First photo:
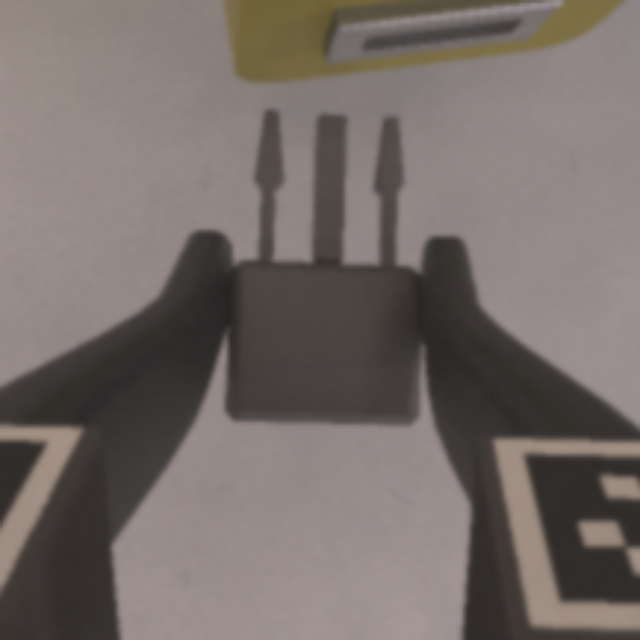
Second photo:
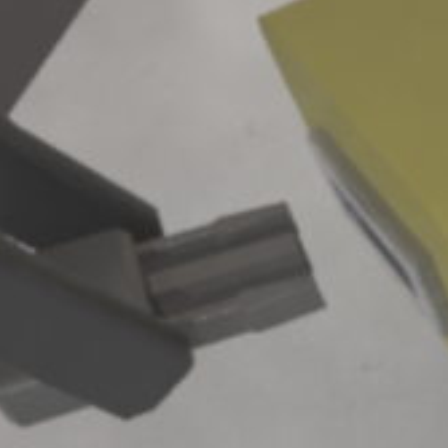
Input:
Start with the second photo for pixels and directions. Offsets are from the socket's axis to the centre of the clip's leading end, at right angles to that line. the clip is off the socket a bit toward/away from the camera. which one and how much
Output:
away, 15 mm
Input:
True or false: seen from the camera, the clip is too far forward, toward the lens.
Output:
False
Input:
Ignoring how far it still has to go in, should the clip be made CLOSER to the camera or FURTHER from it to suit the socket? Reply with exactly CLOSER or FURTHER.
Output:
CLOSER
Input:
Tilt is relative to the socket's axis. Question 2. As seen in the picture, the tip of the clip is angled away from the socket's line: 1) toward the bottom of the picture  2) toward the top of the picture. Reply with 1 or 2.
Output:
1
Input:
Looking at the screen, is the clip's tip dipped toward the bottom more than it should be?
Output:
Yes
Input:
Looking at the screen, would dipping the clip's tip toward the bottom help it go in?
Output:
No
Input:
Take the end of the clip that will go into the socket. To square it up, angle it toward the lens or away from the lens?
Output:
Away from the lens
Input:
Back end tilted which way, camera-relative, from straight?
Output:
Away from the camera.
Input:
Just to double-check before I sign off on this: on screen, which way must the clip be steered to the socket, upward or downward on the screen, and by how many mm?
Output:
Downward, 2 mm
